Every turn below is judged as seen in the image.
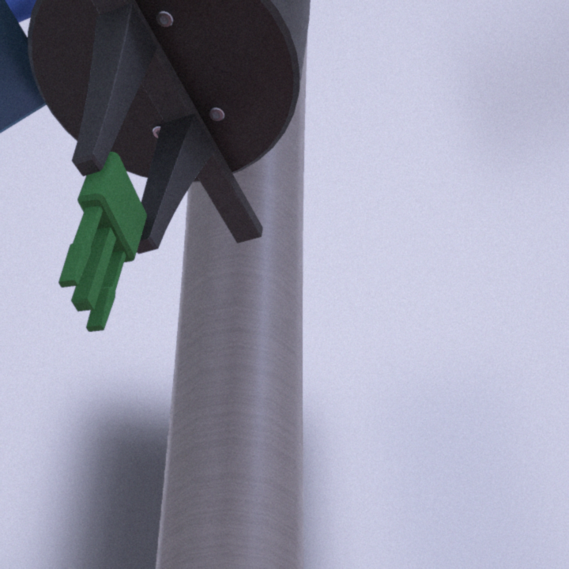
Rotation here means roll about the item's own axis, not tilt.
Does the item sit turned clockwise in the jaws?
Yes
